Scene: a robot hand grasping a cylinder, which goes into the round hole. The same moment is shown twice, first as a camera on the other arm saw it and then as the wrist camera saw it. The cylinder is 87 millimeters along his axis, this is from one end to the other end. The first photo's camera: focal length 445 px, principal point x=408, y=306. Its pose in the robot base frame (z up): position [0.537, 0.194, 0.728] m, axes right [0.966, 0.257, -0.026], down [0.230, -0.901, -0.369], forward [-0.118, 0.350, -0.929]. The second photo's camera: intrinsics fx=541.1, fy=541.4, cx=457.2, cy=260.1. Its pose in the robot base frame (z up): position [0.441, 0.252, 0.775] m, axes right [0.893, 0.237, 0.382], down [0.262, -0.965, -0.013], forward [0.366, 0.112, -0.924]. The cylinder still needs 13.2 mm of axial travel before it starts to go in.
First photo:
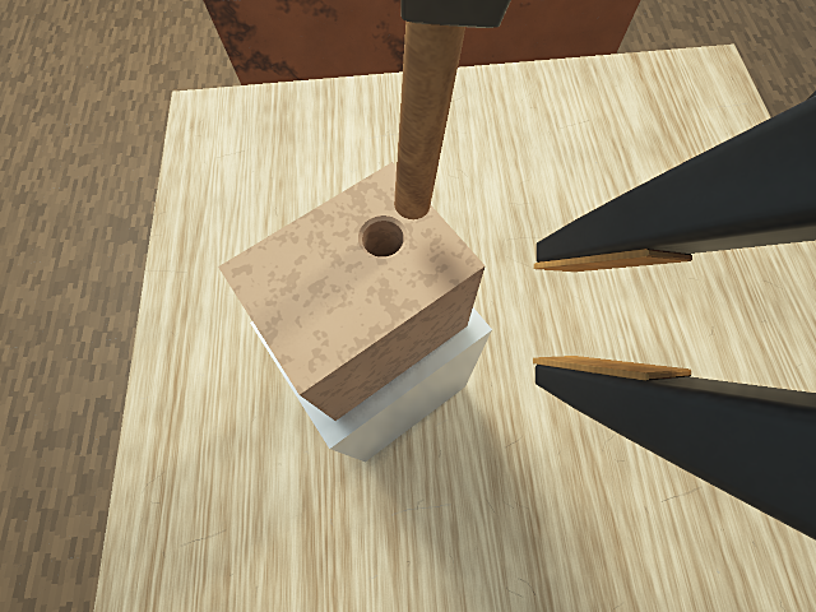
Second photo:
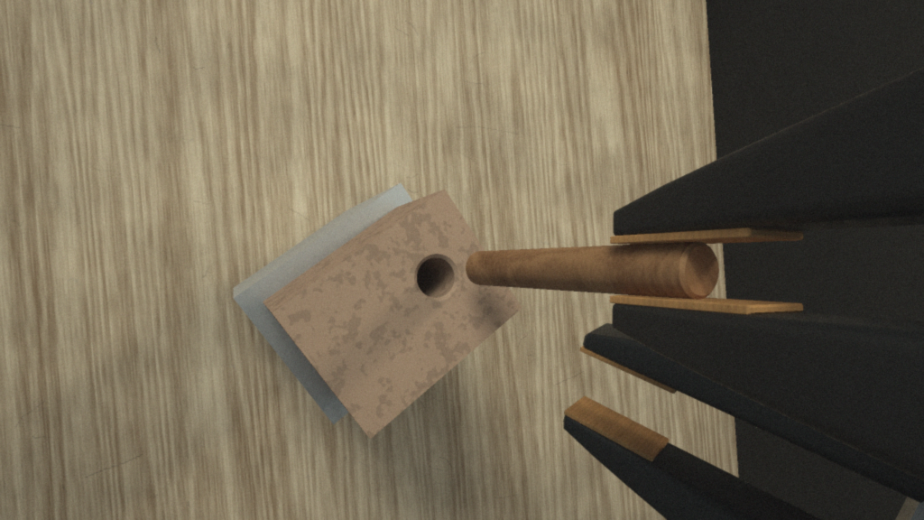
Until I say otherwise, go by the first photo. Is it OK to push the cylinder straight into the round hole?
Not yet. Swing the cylinder's tail end 5 deg to the left, pivoting on its tip. Shift the cylinder 10.6 mm to the left and 2.5 mm nearer to the camera. Then guide it straight in.
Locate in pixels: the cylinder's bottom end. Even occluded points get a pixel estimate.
x=412, y=205
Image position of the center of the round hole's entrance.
x=382, y=236
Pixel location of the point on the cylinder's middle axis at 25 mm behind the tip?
x=419, y=151
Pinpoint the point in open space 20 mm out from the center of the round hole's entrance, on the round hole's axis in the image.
x=377, y=202
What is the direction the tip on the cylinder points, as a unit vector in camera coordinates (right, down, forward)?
[-0.07, 0.36, 0.93]
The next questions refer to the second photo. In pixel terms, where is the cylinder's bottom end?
x=479, y=268
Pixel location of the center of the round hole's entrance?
x=437, y=277
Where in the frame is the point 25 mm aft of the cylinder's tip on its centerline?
x=521, y=268
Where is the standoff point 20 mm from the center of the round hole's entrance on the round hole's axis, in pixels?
x=458, y=278
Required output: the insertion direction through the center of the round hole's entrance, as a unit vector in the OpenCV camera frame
[-0.38, 0.01, 0.92]
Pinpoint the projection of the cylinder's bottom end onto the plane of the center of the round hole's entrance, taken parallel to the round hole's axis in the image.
x=463, y=268
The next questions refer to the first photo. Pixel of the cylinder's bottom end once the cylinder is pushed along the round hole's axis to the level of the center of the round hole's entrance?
x=412, y=227
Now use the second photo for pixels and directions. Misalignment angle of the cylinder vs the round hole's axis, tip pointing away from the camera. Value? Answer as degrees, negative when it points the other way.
-5
